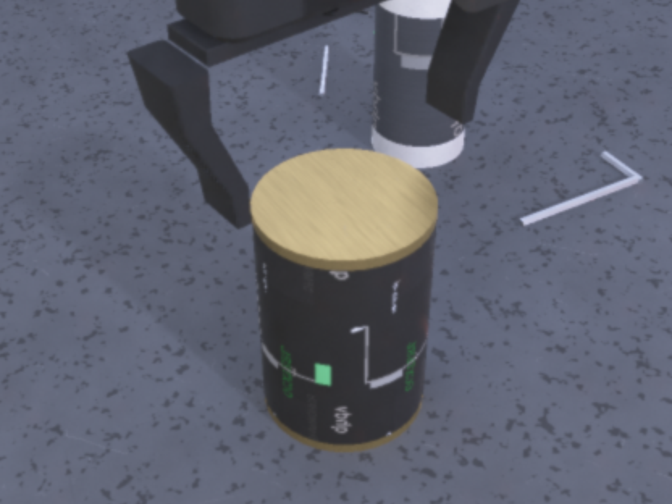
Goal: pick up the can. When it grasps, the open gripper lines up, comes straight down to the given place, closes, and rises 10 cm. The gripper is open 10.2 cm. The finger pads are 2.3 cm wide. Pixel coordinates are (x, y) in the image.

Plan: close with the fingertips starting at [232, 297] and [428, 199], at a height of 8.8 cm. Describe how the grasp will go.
It's held firmly, and lifts cleanly.
